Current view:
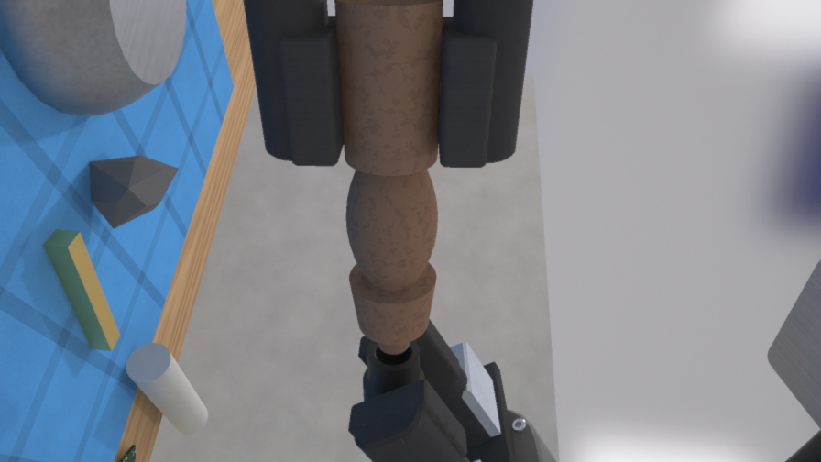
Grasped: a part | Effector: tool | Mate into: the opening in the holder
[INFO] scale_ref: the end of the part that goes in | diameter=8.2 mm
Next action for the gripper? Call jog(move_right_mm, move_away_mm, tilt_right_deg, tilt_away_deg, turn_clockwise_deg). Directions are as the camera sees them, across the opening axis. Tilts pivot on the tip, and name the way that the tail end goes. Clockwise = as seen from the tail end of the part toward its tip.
jog(-0.1, 0.8, 0, 0, 0)
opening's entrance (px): [393, 351]
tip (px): [393, 343]
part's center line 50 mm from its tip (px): [391, 163]
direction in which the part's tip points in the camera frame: [0.00, 0.85, 0.52]
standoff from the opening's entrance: 3.5 mm
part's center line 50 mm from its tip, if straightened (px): [391, 163]
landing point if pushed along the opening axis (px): [393, 353]
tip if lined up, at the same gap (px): [393, 341]
